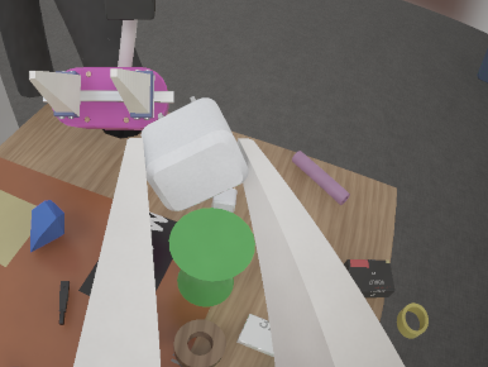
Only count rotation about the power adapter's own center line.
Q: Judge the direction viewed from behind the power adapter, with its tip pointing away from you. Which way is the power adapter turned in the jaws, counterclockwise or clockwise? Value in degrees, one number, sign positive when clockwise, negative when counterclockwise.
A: -31
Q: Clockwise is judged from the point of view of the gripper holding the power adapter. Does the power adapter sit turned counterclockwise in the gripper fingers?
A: Yes
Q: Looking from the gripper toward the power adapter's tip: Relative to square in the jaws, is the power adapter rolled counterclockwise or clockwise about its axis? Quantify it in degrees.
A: Counterclockwise, 31 degrees
